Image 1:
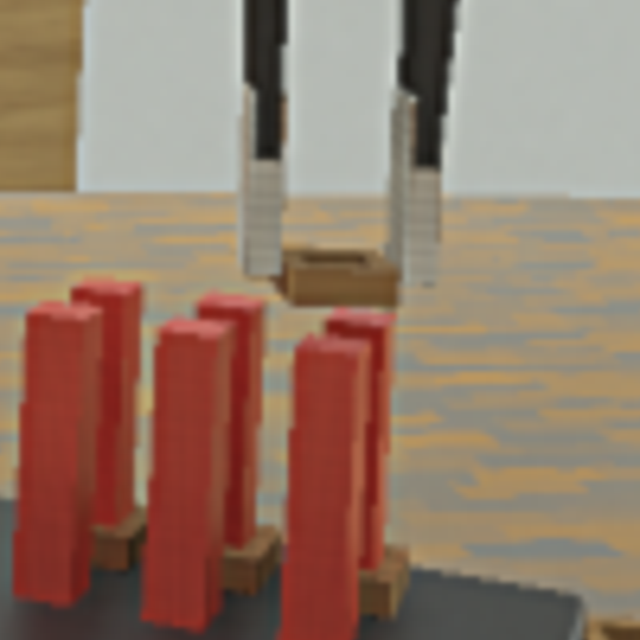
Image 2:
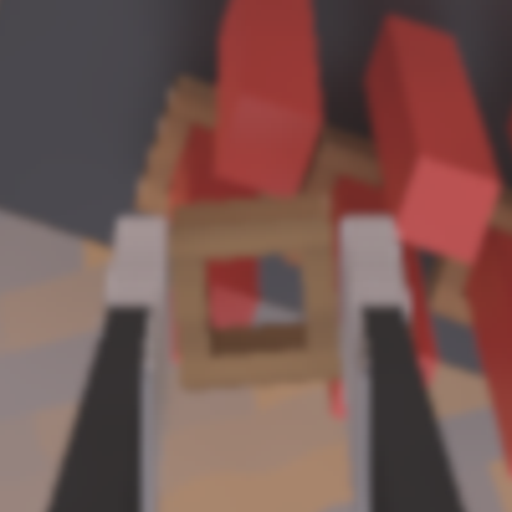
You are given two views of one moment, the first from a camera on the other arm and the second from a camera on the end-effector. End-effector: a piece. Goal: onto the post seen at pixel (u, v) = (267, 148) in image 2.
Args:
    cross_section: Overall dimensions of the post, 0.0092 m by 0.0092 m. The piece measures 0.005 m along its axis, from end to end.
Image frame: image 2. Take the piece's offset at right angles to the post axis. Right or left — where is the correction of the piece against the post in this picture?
Right

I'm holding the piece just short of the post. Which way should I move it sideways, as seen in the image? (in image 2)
Right.

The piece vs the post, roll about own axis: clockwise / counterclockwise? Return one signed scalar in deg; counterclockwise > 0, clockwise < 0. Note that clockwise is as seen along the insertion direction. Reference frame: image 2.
24

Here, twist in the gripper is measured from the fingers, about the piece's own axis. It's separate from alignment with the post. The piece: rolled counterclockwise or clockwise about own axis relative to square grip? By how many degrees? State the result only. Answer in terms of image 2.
4° counterclockwise

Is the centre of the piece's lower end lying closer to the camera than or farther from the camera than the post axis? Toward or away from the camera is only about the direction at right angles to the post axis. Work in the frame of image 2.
farther

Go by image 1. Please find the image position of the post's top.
(332,344)

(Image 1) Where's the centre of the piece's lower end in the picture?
(332,295)

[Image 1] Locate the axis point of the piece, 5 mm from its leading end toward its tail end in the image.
(334,262)

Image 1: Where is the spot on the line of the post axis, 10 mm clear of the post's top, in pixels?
(335,274)

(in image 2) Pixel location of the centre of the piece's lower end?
(255,276)

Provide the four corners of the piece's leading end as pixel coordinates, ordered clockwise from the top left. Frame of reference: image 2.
(171,203), (328,191), (340,349), (183,361)

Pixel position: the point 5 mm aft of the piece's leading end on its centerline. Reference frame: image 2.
(255,302)

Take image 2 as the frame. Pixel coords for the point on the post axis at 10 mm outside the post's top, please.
(268,192)

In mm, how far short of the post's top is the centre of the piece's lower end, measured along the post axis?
5 mm

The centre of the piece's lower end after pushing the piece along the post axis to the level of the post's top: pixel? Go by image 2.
(255,253)

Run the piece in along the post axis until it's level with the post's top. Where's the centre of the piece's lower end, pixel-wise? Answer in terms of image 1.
(331,326)

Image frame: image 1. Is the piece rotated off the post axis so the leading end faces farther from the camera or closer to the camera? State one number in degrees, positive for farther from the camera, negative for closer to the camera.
0
